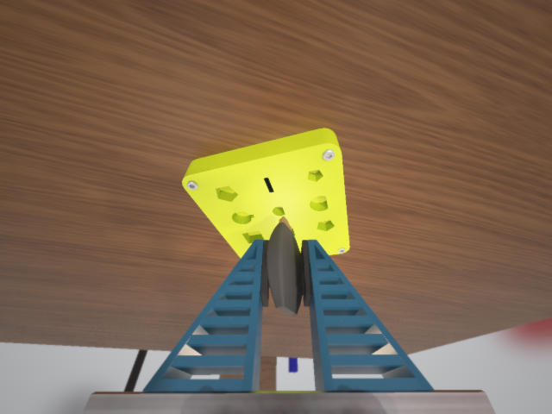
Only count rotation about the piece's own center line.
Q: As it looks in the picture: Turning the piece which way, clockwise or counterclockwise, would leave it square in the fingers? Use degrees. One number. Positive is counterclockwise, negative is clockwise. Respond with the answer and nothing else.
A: -29
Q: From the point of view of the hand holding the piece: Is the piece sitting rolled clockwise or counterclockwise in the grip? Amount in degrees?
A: Counterclockwise, 29°
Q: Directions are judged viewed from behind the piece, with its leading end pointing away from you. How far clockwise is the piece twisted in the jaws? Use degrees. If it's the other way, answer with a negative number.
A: -29
